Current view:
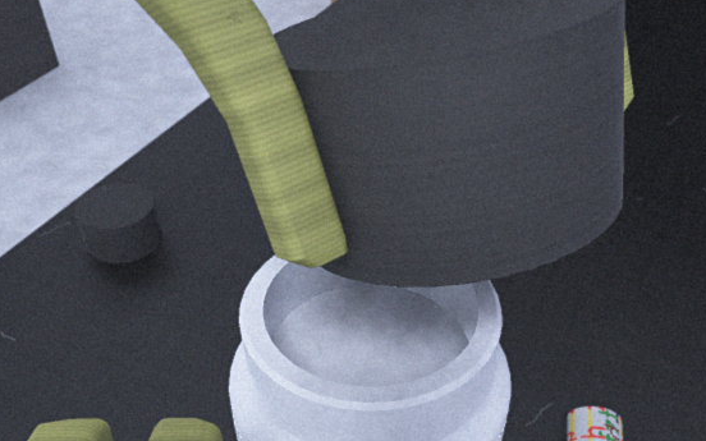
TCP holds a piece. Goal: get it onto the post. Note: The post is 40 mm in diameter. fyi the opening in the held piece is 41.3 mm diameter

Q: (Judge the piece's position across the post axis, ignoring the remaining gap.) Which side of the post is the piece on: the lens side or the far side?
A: the far side
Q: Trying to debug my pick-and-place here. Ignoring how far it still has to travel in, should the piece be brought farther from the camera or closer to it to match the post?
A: Closer
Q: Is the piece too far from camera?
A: Yes
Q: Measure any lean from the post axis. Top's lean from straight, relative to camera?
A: 14° away from the camera.
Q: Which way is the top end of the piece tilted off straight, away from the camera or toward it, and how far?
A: Away from the camera, 14 degrees
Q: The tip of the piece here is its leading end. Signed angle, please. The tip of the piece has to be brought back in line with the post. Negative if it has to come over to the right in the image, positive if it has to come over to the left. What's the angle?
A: 11°
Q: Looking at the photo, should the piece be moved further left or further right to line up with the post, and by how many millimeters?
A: Further left, 11.6 mm
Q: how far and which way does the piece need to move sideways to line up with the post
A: 11.6 mm left
